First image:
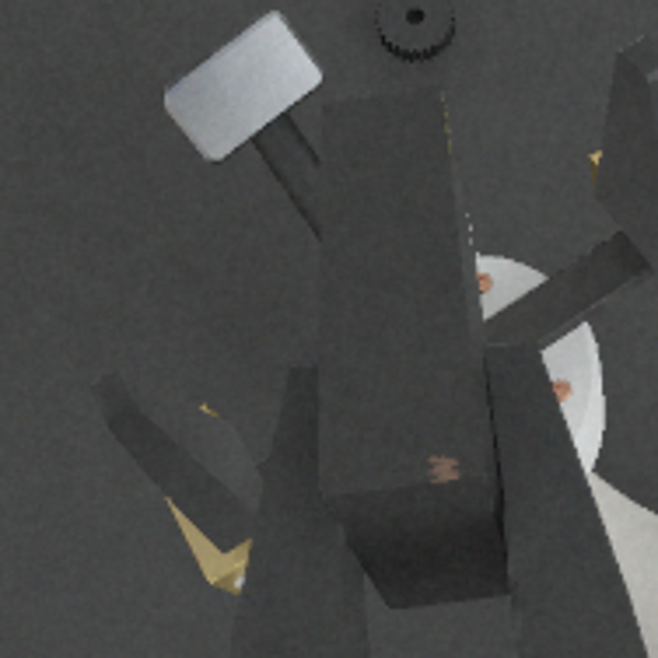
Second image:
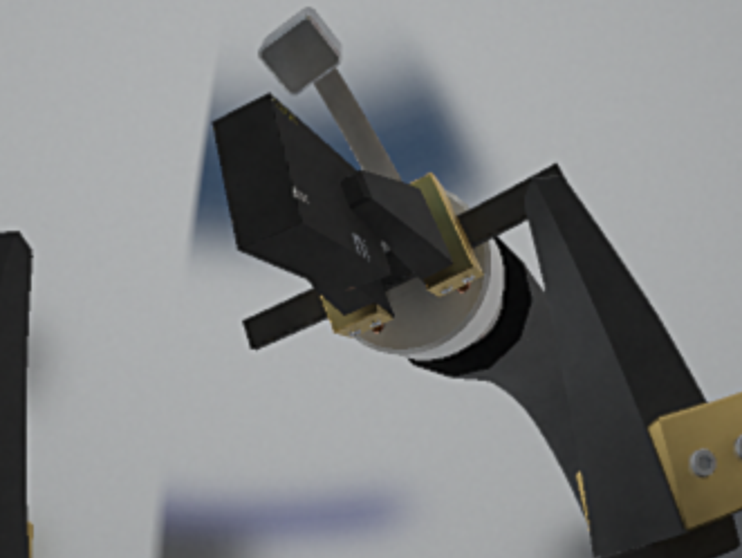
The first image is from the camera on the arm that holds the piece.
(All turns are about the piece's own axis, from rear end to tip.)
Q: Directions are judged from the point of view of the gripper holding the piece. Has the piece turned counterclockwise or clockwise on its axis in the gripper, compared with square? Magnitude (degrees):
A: 5 degrees counterclockwise

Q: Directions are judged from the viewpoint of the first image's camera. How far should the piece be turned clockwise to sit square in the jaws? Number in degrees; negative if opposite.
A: 5

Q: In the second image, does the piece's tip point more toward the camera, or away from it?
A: Toward

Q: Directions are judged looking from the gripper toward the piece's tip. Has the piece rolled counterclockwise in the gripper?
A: Yes
